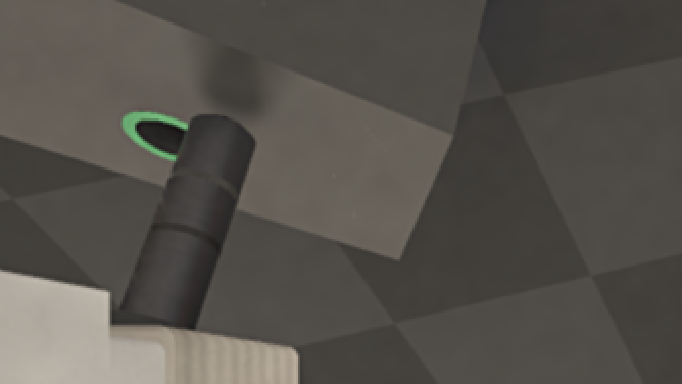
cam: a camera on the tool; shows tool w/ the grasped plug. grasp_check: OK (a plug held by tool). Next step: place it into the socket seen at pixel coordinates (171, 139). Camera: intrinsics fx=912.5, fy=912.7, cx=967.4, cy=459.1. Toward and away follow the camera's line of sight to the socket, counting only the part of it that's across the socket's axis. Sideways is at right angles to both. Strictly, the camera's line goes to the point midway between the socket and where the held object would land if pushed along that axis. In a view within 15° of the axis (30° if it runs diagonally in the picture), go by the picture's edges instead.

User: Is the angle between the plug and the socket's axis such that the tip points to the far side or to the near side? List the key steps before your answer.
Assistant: Tip at [225, 128]
20 mm back along its center line: [176, 266]
If it were straight, that would be at [174, 268]
The difference has a component of 3.4 px to the near side
At about 4.13 px/mm, that's 3.4 / 4.13 = 0.8 mm
Its back end leans asin(0.8 / 20) = 2° that way, so its tip points to the far side
Final answer: far side
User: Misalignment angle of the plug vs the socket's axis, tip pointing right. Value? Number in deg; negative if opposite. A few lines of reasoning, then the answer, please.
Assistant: Tip at [225, 128]
20 mm back along its center line: [176, 266]
If it were straight, that would be at [174, 268]
The difference has a component of 1.4 px right
At about 12.08 px/mm, that's 1.4 / 12.08 = 0.1 mm
Its back end leans asin(0.1 / 20) = 0° that way
Final answer: 0
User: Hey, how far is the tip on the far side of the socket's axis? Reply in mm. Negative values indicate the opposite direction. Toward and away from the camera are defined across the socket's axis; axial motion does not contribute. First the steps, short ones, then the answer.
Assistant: Tip at [225, 128], socket at [171, 139]
Gap along the axis ≈ 2.5 mm
Pushed straight in, it lands at [231, 112]
Its miss has a component of 47.9 px to the near side
Scale that way ≈ 4.52 px/mm
Offset = 47.9 / 4.52 = 10.6 mm
Final answer: -10.6
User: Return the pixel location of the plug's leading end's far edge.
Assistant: [221, 138]
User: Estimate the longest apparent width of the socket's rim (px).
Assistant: 77 px
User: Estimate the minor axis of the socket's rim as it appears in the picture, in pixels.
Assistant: 30 px
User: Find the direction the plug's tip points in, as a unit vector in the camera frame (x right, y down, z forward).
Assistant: [-0.06, -0.91, 0.41]
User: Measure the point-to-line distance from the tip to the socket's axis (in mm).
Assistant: 11.4 mm
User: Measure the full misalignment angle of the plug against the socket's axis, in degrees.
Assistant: 2°
